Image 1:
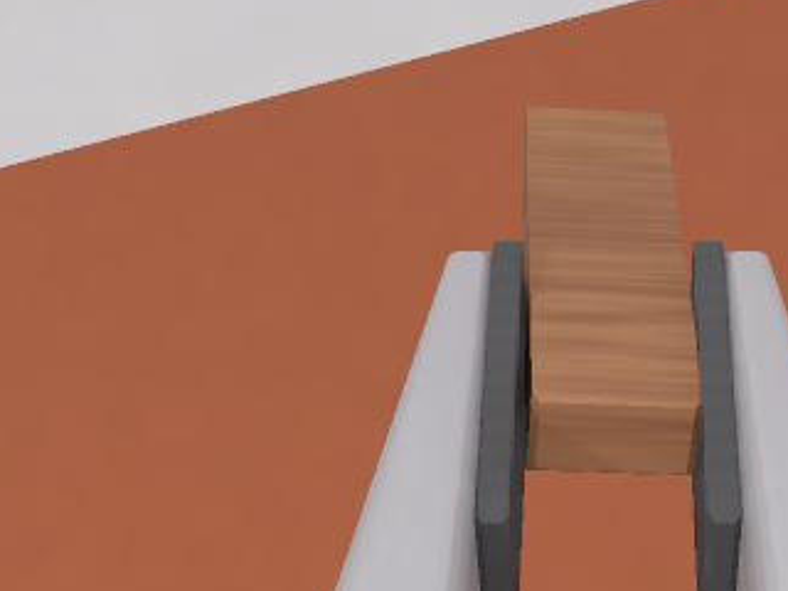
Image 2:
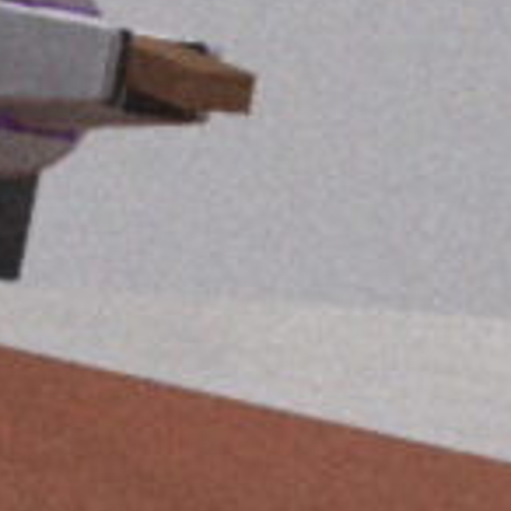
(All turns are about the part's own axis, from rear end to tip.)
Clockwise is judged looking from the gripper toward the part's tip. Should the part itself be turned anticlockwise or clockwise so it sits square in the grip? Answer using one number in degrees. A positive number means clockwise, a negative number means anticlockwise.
-4.8
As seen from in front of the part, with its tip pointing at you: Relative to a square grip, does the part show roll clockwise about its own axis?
No
